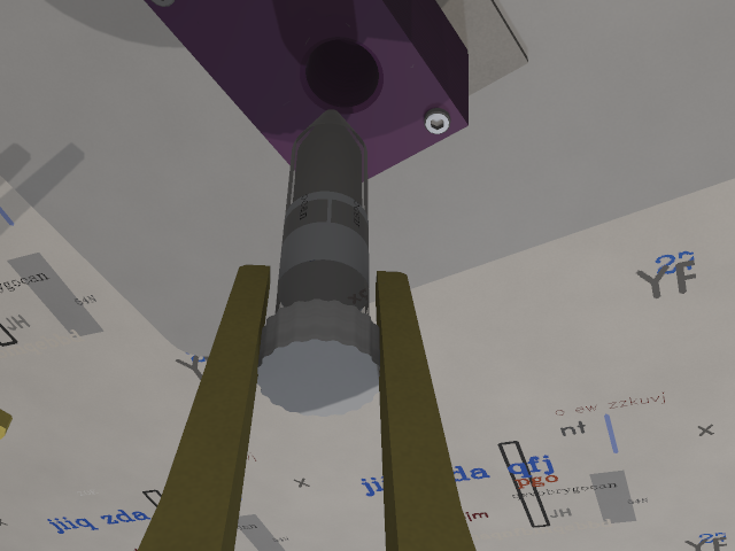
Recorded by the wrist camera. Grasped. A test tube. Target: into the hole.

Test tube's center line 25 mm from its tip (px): (328, 182)
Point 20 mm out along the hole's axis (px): (330, 121)
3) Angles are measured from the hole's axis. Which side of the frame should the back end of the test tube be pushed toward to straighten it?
Left
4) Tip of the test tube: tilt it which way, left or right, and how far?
6° to the right
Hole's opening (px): (341, 77)
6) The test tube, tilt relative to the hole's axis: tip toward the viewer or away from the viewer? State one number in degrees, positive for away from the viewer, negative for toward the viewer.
-1
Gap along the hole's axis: 5.7 mm
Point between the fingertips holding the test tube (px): (323, 276)
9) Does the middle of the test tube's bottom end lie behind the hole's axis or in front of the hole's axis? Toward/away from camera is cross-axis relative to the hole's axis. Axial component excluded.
Behind
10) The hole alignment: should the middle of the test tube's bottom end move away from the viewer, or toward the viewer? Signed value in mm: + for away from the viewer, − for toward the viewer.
-7.7
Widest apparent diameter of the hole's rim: 75 px
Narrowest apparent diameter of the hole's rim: 66 px
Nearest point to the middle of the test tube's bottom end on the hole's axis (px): (338, 89)
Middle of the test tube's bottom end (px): (331, 117)
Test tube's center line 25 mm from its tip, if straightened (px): (316, 178)
